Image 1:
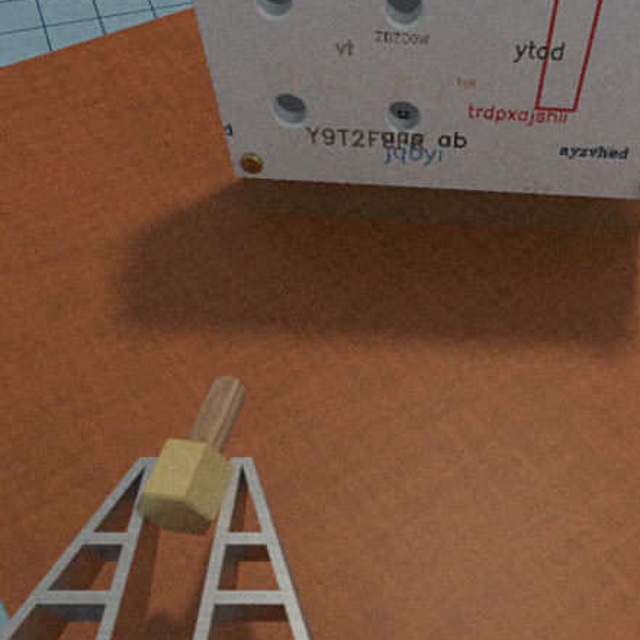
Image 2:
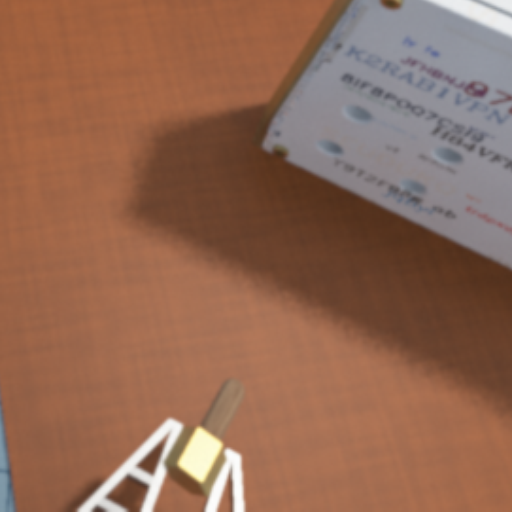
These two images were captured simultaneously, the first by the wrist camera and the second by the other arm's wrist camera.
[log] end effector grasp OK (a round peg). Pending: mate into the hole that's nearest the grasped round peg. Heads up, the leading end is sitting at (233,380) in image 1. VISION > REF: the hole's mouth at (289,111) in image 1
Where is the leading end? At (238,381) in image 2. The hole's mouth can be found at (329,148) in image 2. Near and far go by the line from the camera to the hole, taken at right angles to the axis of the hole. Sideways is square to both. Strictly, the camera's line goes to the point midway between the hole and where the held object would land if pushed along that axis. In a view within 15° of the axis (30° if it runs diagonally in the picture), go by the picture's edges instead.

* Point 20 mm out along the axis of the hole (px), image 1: (280,166)
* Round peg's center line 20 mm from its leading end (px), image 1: (197,462)
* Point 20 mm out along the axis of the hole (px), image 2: (311,200)
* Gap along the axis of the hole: 0.0810 m
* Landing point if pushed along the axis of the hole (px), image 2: (321,144)
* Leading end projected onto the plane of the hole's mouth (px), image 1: (279,110)
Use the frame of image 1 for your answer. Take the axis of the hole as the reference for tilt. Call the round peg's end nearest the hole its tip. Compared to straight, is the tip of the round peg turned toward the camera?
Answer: No
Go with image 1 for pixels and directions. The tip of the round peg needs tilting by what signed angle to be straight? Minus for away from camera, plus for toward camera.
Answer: +4°
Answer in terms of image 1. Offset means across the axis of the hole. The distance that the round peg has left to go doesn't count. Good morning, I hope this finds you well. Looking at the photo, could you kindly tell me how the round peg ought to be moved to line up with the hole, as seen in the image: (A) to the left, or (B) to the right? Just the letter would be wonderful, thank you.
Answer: B
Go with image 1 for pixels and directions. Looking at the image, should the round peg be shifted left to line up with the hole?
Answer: No
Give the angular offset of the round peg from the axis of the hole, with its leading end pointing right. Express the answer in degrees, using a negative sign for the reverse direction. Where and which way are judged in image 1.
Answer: +11
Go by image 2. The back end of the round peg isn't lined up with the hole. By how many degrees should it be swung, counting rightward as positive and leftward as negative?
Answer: +8°
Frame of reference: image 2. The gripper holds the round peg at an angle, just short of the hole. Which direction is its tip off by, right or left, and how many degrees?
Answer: Right, 8 degrees
